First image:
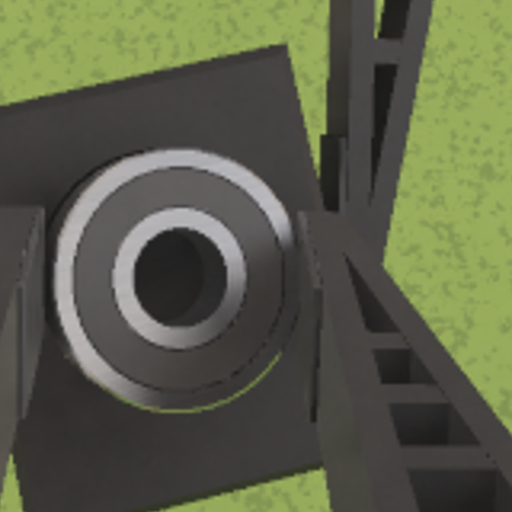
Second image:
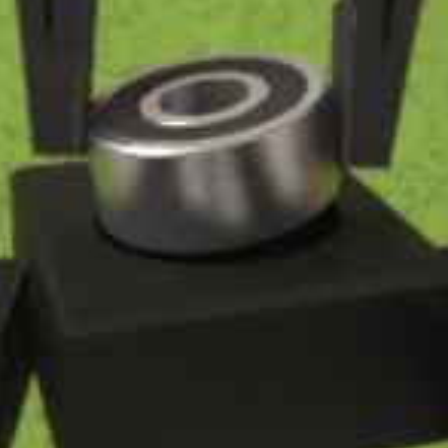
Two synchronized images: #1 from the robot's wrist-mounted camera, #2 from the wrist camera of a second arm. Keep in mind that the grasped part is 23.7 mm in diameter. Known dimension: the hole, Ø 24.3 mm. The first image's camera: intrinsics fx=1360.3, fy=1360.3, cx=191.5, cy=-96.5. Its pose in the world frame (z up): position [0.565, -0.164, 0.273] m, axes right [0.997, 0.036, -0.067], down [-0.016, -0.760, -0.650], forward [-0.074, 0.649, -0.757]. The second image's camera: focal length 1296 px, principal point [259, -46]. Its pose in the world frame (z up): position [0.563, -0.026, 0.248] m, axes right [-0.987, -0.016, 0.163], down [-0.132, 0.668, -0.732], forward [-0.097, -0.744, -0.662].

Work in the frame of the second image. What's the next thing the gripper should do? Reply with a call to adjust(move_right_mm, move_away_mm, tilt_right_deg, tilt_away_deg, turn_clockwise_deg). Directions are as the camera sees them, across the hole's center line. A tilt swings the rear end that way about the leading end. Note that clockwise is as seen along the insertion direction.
adjust(0.0, 0.0, 7, 6, 0)
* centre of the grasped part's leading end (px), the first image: [159, 274]
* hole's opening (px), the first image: [158, 270]
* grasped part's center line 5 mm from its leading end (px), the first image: [169, 275]
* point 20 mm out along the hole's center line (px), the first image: [172, 302]
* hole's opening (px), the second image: [219, 216]
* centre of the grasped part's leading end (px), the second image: [219, 190]
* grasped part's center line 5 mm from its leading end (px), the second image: [211, 143]
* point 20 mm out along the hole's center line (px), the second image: [215, 16]
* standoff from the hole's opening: 3 mm
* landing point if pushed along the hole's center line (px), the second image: [219, 216]
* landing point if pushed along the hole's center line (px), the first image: [158, 270]
